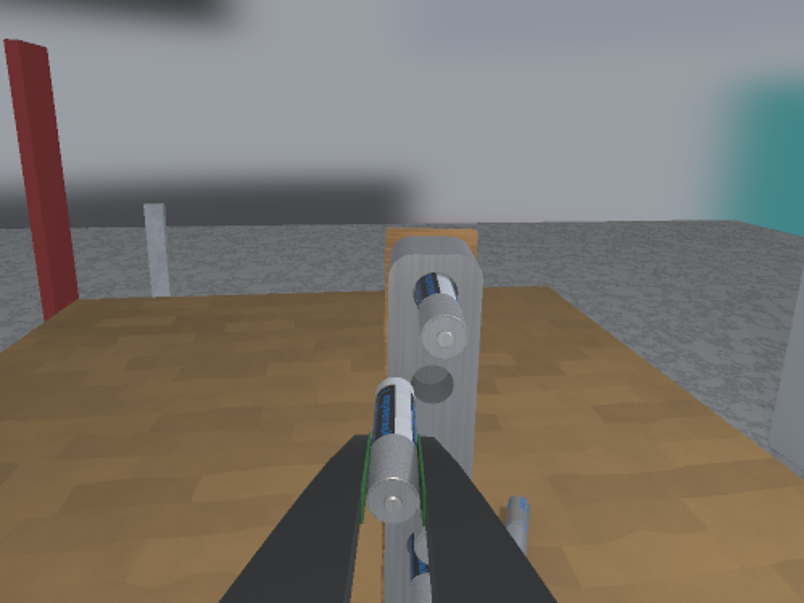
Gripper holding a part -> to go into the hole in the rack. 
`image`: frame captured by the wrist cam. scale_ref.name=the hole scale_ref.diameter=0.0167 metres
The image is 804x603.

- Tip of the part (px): (395, 393)
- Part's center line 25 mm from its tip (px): (394, 439)
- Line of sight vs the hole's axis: 31.5°
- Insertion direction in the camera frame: [0.03, -0.20, 0.98]
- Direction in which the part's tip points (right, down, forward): [0.03, -0.20, 0.98]
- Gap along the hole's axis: 8.0 mm
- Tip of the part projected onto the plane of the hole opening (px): (395, 382)
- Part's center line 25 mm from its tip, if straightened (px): (394, 439)
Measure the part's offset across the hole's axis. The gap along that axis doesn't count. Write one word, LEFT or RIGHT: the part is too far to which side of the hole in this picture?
LEFT
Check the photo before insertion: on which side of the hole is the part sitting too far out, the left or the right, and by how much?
The left, 14.2 mm
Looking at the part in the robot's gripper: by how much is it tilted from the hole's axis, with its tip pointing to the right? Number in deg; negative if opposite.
0.0
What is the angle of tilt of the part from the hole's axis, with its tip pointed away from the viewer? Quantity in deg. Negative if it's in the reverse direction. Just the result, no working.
0.0
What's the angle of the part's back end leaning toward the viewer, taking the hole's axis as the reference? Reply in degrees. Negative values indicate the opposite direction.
0.0
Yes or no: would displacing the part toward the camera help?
No
